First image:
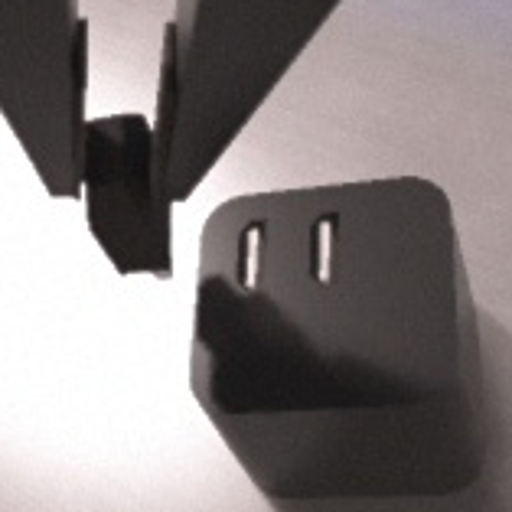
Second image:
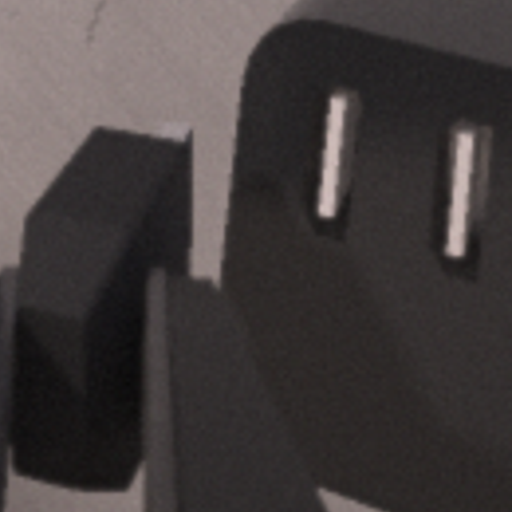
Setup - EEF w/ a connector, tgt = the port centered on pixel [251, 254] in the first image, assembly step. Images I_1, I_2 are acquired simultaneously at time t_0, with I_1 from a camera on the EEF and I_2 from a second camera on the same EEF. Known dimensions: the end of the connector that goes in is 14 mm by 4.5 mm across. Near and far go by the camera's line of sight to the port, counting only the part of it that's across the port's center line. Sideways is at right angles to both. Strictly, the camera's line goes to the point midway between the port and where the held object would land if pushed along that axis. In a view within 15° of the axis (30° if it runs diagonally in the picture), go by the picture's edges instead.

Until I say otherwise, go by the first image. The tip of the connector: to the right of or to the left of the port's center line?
Left
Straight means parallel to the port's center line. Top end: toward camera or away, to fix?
away
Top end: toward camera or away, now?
toward
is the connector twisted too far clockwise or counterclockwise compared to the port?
counterclockwise
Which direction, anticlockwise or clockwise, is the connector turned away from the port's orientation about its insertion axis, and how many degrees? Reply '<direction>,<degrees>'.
anticlockwise,5
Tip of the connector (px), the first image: [161, 246]
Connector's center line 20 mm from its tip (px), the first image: [125, 186]
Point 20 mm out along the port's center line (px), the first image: [218, 190]
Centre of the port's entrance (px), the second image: [329, 160]
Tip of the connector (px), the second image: [170, 194]
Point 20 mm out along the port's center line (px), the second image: [274, 250]
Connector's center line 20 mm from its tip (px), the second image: [97, 316]
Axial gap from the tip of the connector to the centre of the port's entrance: 10.0 mm
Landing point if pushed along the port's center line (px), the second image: [204, 155]
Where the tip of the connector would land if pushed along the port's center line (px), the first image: [179, 276]
